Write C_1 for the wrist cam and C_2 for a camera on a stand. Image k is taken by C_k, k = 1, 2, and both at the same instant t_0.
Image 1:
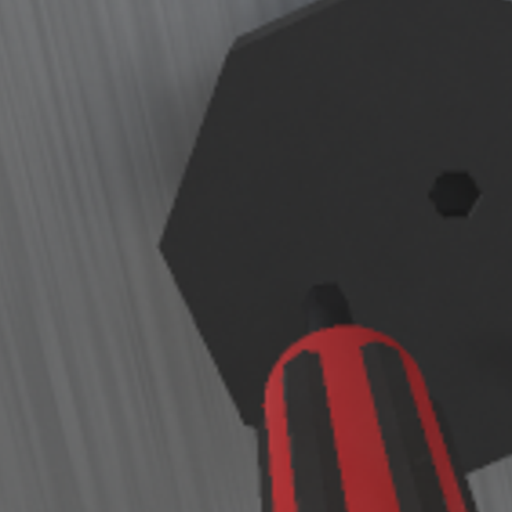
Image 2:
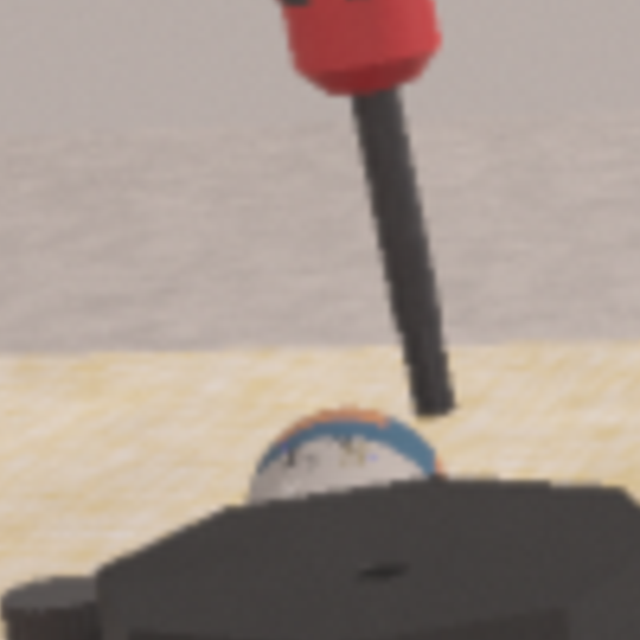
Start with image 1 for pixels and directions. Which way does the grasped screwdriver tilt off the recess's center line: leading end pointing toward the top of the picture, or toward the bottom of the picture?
Up
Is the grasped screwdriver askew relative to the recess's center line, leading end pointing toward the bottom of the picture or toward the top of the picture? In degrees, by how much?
5° up
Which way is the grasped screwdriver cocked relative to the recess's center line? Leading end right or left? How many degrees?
2° left
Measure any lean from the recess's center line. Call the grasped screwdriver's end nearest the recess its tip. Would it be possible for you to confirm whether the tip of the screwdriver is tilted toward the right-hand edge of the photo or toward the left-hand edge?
It is tilted toward the left-hand edge.
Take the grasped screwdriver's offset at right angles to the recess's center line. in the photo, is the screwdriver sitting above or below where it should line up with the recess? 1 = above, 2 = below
2
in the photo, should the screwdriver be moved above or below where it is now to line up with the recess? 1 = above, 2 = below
1
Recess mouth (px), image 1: (455, 195)
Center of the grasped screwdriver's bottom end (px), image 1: (325, 302)
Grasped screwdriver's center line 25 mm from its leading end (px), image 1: (337, 364)
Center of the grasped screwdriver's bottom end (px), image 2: (436, 414)
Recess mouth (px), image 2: (380, 570)
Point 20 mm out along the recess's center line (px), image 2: (358, 385)
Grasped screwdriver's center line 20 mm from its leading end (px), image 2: (401, 232)
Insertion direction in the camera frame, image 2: [0.08, 0.94, 0.34]
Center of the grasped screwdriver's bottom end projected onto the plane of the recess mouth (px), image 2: (447, 519)
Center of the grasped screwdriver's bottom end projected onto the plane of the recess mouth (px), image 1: (324, 284)
